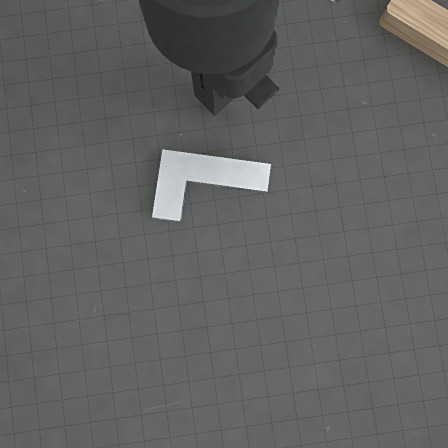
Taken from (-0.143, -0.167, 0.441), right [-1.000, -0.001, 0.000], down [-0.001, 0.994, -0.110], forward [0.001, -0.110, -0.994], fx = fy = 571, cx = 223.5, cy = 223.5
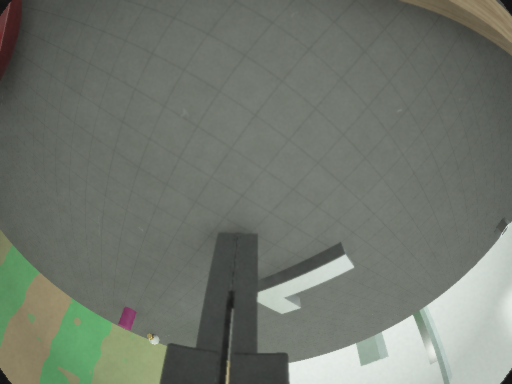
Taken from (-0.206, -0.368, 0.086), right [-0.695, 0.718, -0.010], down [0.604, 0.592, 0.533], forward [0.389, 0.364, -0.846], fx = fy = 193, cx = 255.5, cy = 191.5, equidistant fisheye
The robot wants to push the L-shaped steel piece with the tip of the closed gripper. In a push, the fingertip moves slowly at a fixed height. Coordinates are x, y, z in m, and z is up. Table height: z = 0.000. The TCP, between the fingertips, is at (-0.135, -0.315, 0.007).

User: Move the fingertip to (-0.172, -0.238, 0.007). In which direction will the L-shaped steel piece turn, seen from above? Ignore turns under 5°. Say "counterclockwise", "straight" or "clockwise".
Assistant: clockwise

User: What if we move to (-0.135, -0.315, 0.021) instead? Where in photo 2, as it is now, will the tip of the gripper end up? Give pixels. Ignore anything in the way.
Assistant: (236, 263)

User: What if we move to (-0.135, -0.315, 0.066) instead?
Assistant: (229, 342)

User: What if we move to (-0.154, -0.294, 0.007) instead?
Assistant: (285, 246)
